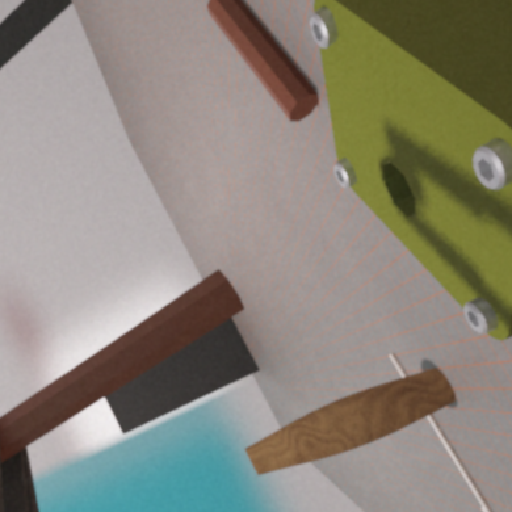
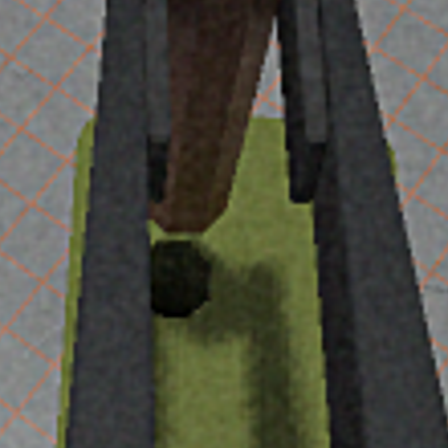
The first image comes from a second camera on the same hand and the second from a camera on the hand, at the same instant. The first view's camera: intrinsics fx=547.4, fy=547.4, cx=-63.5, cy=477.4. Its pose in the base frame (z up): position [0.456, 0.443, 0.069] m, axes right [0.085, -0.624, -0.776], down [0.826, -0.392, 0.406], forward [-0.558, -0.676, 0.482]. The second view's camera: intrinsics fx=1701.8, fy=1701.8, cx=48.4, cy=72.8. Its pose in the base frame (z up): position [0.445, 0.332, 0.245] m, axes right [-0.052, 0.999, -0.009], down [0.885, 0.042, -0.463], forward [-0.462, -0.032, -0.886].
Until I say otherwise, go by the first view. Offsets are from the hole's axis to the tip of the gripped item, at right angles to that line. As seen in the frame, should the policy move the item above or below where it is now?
Above

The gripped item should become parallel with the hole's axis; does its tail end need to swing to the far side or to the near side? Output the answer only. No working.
Far side

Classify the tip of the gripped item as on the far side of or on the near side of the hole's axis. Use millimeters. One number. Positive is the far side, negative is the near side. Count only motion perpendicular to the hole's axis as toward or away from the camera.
0

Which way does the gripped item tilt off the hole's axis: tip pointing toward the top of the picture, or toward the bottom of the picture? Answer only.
Up

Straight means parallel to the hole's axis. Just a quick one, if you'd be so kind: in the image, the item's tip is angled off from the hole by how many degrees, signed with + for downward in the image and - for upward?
-5.0°
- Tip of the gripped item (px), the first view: (230, 289)
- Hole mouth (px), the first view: (397, 191)
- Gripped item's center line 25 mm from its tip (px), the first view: (123, 359)
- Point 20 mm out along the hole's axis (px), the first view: (280, 256)
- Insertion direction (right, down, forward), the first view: [0.78, -0.41, -0.48]
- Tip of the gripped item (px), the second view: (183, 194)
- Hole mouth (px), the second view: (172, 278)
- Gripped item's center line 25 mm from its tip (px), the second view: (195, 123)
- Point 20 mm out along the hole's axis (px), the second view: (181, 220)
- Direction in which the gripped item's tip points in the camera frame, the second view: [0.02, 0.36, 0.93]
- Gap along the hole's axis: 30 mm
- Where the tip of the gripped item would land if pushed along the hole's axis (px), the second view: (169, 285)
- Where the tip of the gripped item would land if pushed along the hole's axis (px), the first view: (401, 195)

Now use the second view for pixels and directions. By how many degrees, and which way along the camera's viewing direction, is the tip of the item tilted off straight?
6.4° away from the camera

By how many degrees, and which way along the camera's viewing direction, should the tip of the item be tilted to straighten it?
6.4° toward the camera
